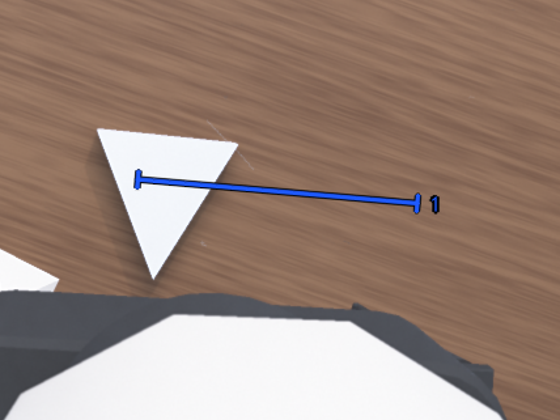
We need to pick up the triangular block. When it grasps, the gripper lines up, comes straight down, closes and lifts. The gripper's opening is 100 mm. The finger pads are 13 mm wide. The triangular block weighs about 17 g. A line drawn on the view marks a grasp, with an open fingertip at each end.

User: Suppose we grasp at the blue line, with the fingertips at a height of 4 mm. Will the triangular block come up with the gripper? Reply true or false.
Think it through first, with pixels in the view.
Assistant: Open fingertips: (137, 179) and (417, 203)
Way in: a finger hits the triangular block at (138, 167).
Answer: false
